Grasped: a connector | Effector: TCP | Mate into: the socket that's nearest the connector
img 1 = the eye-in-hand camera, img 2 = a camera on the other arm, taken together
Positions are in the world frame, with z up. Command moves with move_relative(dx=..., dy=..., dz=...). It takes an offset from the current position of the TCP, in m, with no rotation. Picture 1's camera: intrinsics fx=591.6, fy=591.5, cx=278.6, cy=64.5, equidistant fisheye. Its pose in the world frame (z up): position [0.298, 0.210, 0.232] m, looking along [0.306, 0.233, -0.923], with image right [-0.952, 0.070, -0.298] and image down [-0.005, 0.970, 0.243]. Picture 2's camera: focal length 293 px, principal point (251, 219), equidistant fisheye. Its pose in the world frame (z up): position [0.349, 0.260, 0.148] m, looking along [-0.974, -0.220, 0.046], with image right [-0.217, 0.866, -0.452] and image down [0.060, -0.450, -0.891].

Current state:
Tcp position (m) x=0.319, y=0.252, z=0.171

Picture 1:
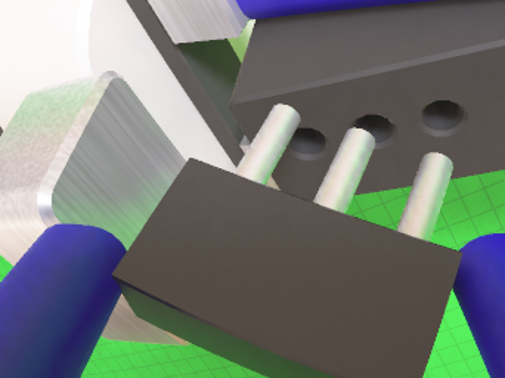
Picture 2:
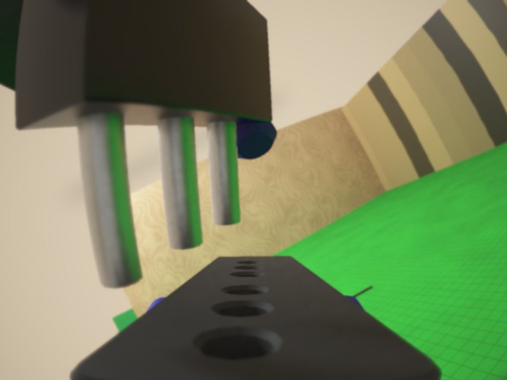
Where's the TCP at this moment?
x=0.319, y=0.252, z=0.171
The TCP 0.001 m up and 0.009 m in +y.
move_relative(dx=0.000, dy=0.009, dz=0.001)
